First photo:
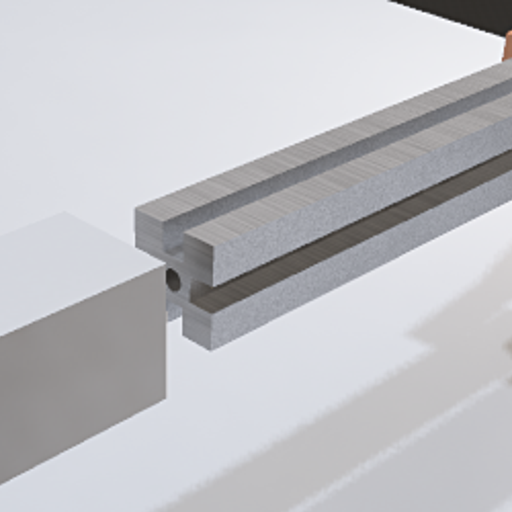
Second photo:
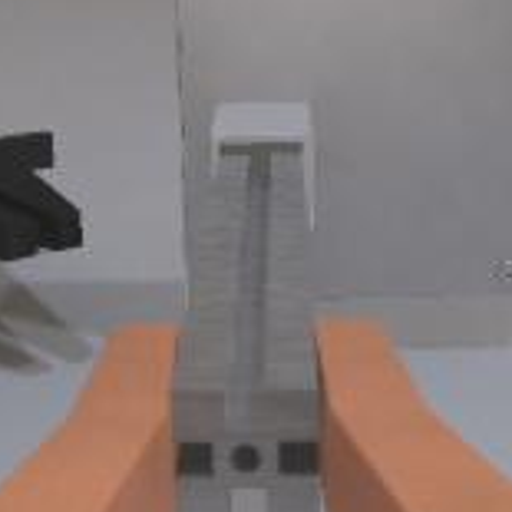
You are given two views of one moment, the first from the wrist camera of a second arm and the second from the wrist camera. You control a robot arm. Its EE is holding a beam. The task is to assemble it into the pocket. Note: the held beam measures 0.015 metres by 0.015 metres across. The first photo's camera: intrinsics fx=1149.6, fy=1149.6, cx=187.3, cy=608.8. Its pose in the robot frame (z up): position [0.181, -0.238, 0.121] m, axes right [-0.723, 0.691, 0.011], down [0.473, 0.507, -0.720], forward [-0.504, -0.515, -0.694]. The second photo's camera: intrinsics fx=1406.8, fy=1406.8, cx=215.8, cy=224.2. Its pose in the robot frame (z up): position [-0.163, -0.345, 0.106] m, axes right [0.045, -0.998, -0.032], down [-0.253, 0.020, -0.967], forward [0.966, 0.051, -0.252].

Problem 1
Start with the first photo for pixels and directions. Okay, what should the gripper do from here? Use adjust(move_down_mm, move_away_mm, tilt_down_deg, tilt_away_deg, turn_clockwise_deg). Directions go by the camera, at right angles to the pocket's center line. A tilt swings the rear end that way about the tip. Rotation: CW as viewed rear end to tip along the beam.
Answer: adjust(0.0, 0.0, 0, 0, 0)
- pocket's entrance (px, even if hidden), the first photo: (118, 304)
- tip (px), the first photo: (172, 280)
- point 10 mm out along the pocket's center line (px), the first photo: (174, 279)
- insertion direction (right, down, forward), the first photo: [-0.72, 0.47, -0.50]
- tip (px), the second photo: (261, 194)
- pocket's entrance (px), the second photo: (262, 182)
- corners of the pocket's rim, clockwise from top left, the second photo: (219, 143), (302, 141), (303, 221), (222, 223)
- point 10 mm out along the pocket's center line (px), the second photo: (261, 195)
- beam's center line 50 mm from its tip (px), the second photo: (256, 274)
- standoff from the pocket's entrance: 9.6 mm
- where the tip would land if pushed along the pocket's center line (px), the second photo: (262, 182)
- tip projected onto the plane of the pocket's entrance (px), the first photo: (118, 304)
